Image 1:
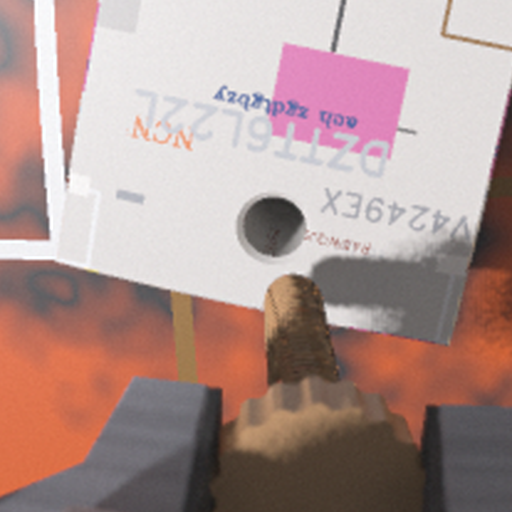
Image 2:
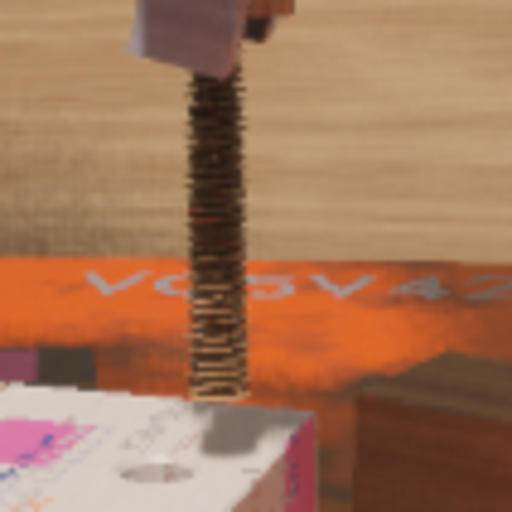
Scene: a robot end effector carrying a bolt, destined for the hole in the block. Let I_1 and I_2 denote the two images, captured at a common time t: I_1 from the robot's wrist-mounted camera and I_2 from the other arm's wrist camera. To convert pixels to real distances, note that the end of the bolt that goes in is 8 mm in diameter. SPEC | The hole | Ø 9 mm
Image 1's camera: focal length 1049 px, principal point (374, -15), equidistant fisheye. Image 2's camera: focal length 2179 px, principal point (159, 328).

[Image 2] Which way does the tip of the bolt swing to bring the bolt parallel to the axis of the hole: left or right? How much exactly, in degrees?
0 degrees
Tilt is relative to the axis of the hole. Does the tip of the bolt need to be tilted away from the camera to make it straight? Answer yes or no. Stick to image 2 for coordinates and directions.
yes
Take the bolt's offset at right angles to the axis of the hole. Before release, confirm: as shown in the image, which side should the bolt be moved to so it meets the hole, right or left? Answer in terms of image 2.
Left
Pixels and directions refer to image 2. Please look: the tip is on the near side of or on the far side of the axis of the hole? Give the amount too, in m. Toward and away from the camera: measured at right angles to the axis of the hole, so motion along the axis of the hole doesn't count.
far side, 0.0022 m
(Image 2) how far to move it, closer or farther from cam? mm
closer, 2.2 mm
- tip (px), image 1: (292, 299)
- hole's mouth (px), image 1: (274, 228)
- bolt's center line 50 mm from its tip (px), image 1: (317, 485)
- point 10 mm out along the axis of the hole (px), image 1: (267, 250)
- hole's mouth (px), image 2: (157, 468)
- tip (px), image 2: (219, 396)
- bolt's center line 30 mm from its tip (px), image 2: (216, 154)
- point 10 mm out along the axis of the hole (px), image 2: (156, 391)
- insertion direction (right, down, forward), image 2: [0.02, 0.96, 0.27]
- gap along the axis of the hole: 0.0086 m
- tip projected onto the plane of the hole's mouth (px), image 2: (219, 462)
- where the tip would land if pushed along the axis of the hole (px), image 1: (296, 278)
